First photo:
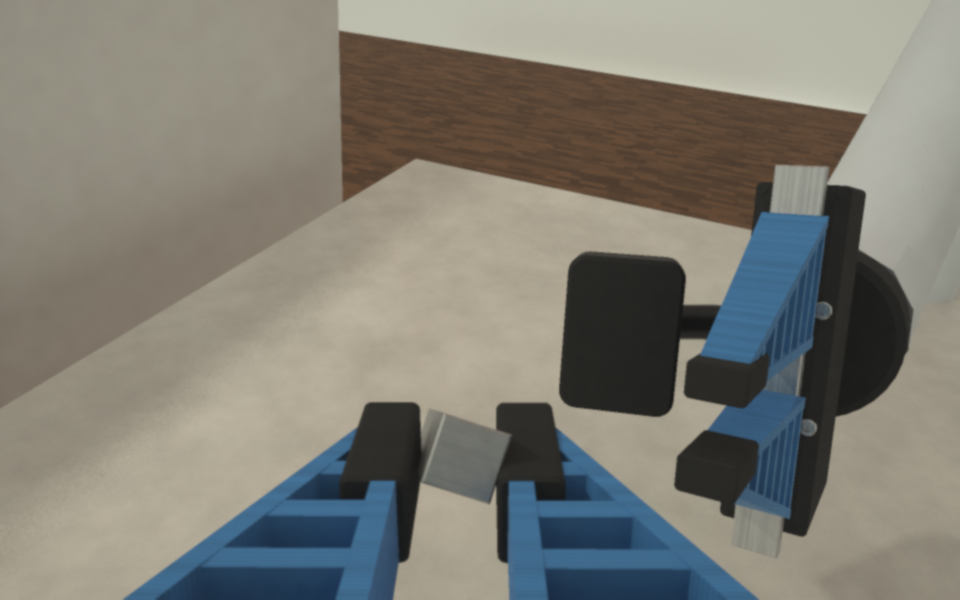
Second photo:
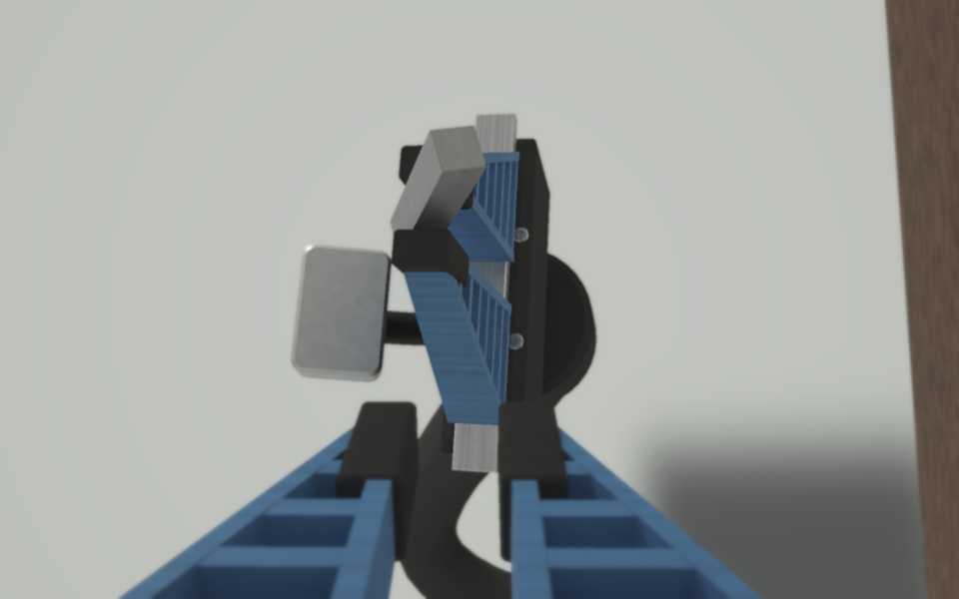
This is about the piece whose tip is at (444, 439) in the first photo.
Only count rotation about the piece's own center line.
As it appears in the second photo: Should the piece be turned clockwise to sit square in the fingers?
yes
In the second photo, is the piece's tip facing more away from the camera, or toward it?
toward
